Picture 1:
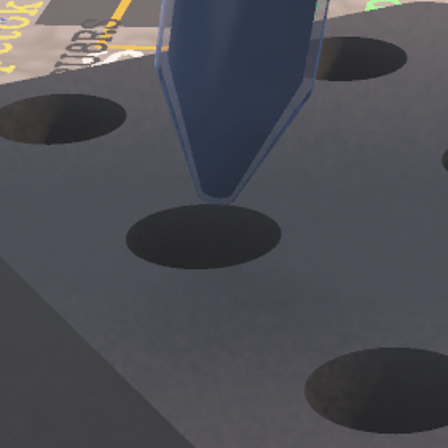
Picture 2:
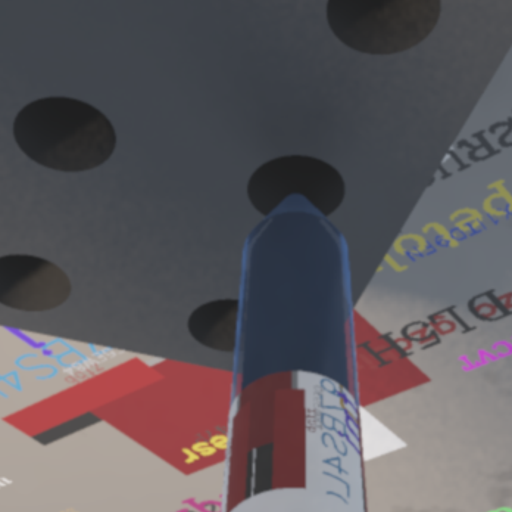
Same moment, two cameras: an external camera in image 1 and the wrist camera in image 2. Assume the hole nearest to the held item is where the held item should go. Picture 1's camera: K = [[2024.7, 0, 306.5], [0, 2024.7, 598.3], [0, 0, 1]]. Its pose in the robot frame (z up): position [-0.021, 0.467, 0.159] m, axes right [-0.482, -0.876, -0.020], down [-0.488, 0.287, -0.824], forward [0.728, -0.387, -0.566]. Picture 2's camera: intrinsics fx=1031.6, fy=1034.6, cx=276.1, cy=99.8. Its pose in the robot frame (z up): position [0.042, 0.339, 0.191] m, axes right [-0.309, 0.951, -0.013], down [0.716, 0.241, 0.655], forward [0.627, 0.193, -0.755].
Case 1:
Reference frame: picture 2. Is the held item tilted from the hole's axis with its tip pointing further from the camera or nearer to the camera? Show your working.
If it were straight, the held item would be seen about 47° from end-on
It's seen about 33° from end-on
Its rear end leans 47 - 33 = 14° nearer to the camera, so its tip points further from the camera
Final answer: Further
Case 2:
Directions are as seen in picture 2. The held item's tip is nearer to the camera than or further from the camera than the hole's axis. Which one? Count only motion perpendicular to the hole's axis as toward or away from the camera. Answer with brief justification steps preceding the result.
Picture 2: tip at (295, 204), hole at (296, 190)
Picture 1: tip at (216, 195), hole at (203, 235)
Let g be the gap along the axis, d the offset away from picture 2's camera, and s the offset to the right in picture 2
s ≈ -0.1 mm
In picture 2 it looks 2.2 mm out along the axis: 0.72 g + 0.7 d = 2.2
In picture 1 it looks 1.6 mm across the axis (right is positive): -0.69 d - 0.72 s = 1.6
Solving: g = 5.2 mm, d = -2.2 mm
Final answer: Nearer
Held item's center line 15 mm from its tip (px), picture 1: (235, 69)
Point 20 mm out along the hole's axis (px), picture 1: (194, 55)
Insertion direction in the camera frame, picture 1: [0.02, 0.82, 0.57]
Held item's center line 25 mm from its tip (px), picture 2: (295, 298)
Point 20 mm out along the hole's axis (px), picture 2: (296, 282)
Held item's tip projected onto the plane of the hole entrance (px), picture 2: (295, 181)
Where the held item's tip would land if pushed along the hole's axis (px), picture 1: (218, 241)
